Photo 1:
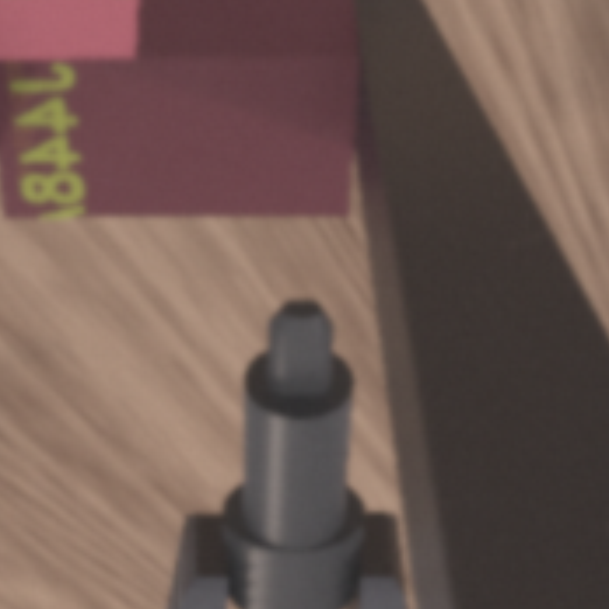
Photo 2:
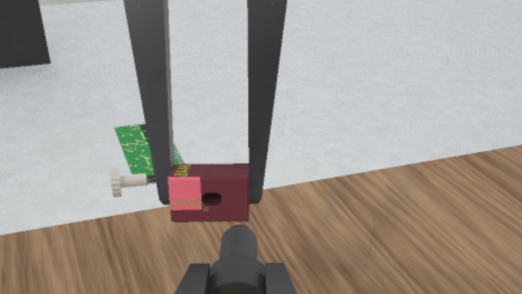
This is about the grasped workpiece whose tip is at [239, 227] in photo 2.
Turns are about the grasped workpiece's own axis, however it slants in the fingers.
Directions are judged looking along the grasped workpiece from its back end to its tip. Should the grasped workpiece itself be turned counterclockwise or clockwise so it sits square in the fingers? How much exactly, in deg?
0°

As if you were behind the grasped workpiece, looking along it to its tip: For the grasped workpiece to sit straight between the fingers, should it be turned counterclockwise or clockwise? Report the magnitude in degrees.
0°

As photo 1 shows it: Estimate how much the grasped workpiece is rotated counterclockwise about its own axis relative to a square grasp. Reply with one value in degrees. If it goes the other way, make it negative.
0
